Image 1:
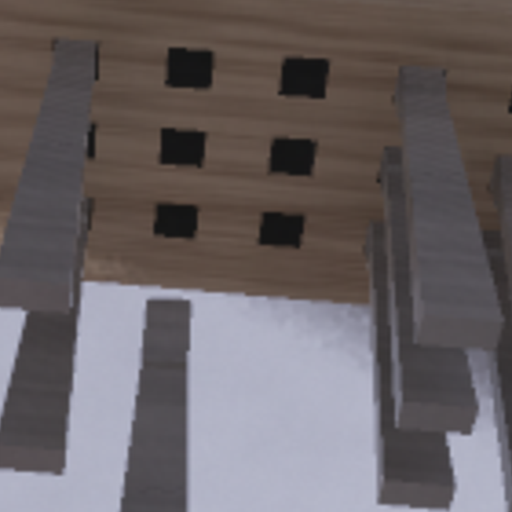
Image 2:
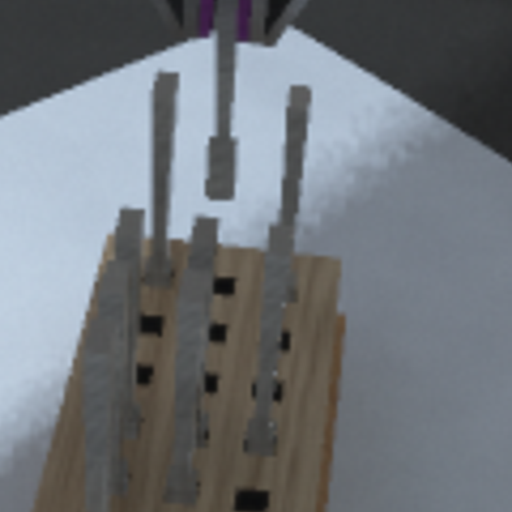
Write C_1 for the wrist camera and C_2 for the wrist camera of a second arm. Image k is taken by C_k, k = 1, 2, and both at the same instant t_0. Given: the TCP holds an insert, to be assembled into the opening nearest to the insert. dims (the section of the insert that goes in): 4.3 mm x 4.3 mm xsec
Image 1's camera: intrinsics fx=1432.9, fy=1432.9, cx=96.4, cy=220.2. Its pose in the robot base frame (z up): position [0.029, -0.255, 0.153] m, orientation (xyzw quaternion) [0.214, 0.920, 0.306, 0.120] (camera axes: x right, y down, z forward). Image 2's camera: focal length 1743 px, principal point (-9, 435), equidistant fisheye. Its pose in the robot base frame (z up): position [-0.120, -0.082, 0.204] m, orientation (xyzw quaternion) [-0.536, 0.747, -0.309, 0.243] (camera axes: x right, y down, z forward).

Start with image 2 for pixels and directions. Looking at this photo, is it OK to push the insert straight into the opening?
No. Turn the insert 2 deg clockwise, as seen from its rear end. Then push it straight in.
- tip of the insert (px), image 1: (168, 311)
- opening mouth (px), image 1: (182, 147)
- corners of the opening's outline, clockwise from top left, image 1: (161, 127), (206, 131), (202, 167), (158, 164)
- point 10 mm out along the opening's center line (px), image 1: (178, 202)
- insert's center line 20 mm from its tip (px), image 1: (157, 468)
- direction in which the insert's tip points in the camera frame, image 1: [0.09, -0.62, 0.78]
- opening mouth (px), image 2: (211, 332)
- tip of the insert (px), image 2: (220, 194)
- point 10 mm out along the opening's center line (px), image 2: (214, 284)
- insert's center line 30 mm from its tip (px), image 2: (228, 22)
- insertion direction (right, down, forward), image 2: [0.03, 0.72, 0.69]
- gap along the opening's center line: 27.4 mm
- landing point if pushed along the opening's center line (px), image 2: (211, 331)
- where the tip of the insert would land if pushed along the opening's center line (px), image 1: (181, 147)

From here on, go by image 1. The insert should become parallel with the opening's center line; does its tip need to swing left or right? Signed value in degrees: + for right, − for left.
0
